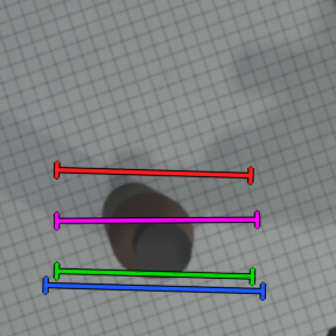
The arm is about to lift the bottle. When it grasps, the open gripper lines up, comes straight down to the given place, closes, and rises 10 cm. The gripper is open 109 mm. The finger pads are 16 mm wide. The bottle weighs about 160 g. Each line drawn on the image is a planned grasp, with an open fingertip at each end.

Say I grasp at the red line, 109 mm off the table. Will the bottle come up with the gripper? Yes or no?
No
